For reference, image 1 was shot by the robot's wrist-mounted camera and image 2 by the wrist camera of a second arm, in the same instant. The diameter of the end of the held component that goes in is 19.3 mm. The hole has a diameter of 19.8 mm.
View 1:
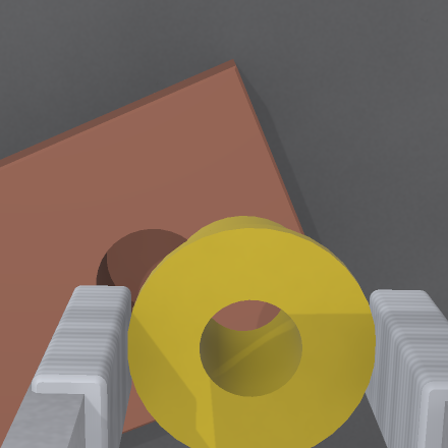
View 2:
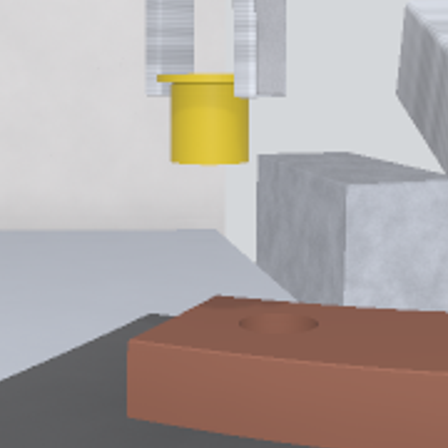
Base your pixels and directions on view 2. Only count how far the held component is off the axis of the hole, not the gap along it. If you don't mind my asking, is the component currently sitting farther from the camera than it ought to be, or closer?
farther

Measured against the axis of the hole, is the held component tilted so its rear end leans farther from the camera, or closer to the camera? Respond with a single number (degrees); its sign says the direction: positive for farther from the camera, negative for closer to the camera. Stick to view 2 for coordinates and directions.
0.0

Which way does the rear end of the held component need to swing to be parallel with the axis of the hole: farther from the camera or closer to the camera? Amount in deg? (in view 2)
0.0°

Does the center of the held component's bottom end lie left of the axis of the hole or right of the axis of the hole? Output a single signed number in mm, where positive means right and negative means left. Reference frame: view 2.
-17.6

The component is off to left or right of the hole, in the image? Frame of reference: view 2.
Left

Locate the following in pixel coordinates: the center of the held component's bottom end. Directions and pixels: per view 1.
x=243, y=290

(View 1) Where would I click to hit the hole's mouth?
x=154, y=285

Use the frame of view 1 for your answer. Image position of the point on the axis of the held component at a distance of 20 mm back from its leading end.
x=250, y=344

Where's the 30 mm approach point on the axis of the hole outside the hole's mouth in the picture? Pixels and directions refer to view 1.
x=142, y=345

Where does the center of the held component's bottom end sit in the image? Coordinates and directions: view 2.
x=209, y=161

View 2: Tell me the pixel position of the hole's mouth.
x=278, y=323

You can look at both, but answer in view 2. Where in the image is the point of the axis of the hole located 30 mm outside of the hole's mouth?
x=281, y=204

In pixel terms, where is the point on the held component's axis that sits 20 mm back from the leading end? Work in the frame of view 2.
x=209, y=79

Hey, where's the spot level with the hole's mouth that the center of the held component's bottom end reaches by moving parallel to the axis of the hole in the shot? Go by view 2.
x=207, y=321

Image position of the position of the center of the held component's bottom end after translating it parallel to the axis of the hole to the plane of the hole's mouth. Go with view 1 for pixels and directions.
x=234, y=220
